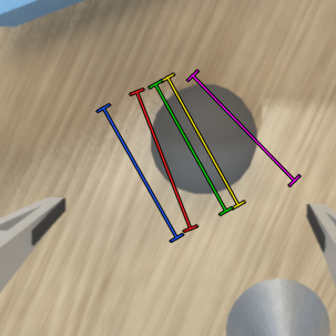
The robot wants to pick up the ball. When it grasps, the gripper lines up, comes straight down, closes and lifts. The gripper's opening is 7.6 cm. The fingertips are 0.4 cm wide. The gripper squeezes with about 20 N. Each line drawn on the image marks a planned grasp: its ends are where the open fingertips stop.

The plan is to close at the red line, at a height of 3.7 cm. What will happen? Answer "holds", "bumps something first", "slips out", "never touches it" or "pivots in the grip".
slips out
